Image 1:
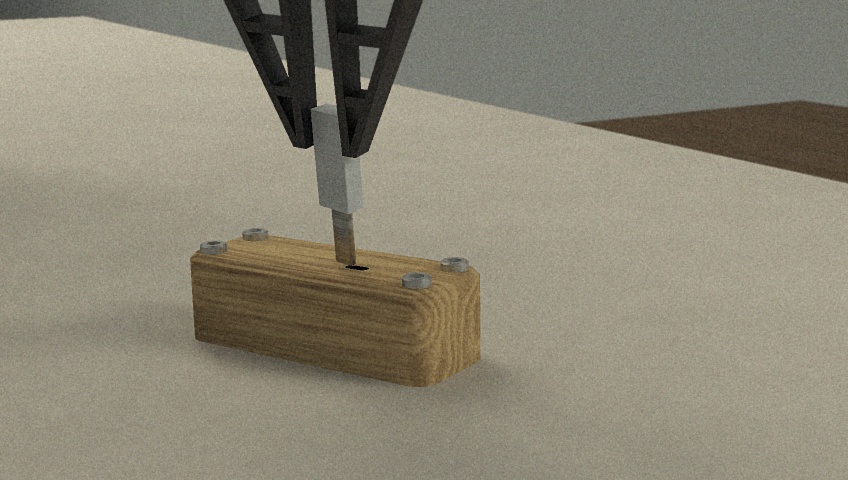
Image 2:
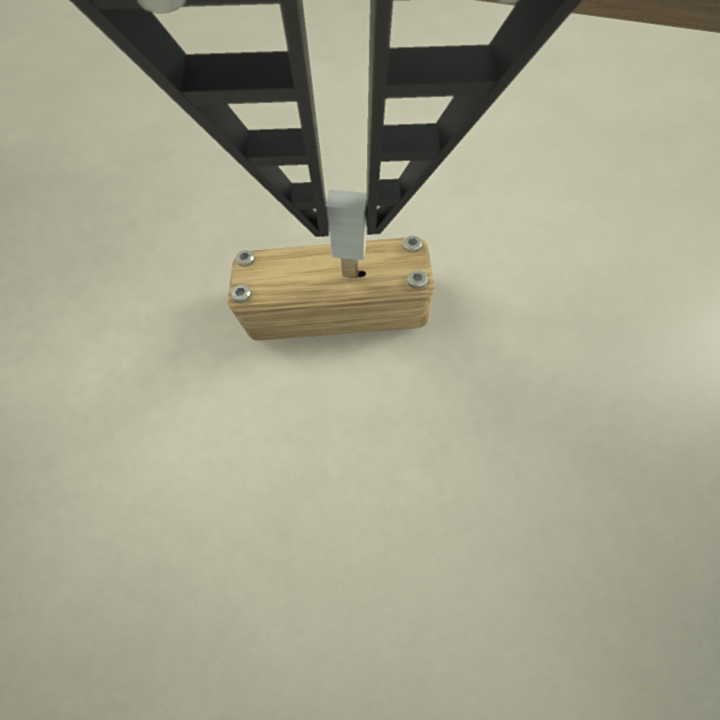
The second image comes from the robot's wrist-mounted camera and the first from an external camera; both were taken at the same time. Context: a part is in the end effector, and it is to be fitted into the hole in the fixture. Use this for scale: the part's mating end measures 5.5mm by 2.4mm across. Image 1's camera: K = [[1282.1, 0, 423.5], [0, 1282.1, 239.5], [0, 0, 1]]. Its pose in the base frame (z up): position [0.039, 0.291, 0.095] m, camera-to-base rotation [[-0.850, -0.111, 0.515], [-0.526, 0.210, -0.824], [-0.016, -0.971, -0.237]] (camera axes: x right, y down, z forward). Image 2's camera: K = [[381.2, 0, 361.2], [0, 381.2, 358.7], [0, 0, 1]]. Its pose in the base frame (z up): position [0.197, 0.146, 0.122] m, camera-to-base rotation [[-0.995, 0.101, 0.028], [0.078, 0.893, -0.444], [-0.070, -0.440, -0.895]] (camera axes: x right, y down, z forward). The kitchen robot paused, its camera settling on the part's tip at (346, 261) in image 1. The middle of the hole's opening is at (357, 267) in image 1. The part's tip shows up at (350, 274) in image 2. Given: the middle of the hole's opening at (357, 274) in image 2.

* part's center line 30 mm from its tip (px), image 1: (335, 134)
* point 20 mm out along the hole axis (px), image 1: (354, 179)
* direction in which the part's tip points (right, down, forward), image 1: [0.05, 0.91, 0.40]
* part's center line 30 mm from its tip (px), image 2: (347, 214)
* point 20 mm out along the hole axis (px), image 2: (351, 229)
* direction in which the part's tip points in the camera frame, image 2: [-0.01, 0.29, 0.96]
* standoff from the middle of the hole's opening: 1.3 mm
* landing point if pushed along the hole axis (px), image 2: (350, 276)
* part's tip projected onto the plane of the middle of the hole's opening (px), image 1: (346, 267)
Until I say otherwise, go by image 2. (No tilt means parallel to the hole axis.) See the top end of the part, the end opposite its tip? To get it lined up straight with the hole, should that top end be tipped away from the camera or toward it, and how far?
Away from the camera, 10 degrees.
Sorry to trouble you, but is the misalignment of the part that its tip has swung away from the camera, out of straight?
Yes
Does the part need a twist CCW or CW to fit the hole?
It needs a 9° twist CCW.
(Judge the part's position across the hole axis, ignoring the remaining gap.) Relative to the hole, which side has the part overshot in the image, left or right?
Left
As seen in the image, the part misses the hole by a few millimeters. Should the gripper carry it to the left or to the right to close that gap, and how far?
To the right, 2.4 mm
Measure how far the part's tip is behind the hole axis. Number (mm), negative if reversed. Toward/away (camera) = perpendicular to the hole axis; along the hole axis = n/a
-0.6
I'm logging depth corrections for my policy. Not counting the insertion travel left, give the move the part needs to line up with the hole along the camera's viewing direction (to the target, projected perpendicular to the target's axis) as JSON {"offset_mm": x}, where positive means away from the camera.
{"offset_mm": 0.6}
